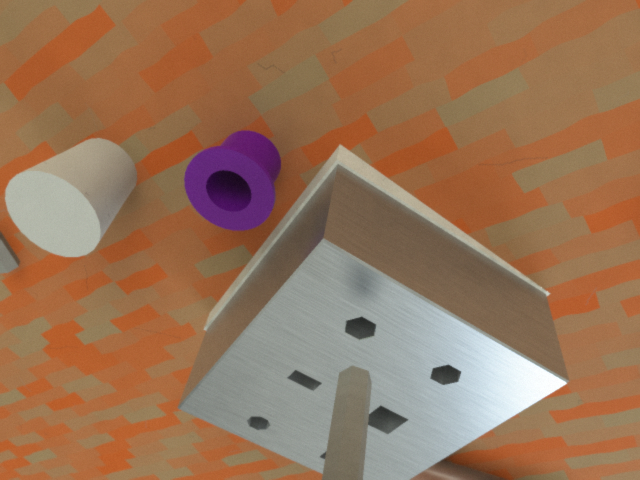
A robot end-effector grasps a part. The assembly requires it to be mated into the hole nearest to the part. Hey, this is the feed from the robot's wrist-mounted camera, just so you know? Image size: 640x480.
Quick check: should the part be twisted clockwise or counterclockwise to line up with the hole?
clockwise
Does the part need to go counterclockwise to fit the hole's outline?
No
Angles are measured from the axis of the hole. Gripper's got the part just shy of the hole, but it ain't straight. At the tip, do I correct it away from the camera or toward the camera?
Toward
